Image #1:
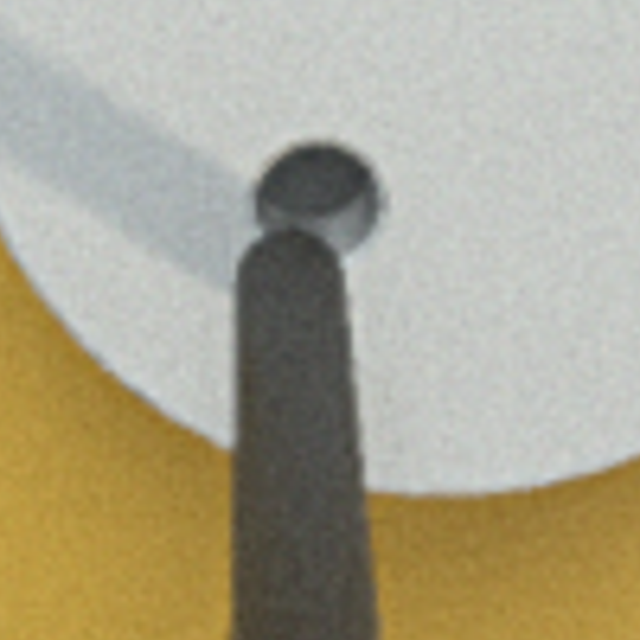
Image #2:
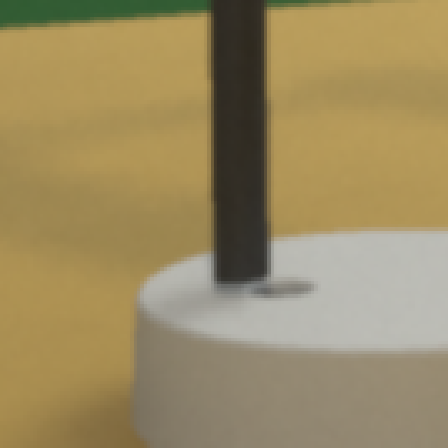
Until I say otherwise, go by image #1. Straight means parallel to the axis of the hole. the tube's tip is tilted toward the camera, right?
yes
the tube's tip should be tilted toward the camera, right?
no
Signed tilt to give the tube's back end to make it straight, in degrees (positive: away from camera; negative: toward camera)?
-2°
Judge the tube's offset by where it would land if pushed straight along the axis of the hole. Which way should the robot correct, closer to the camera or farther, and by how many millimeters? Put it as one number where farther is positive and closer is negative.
-4.5 mm
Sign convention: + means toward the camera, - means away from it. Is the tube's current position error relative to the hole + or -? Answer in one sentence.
The error is -.
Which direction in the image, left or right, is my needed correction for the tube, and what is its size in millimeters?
Right, 2.5 mm
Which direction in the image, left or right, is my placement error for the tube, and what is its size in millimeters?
Left, 2.5 mm
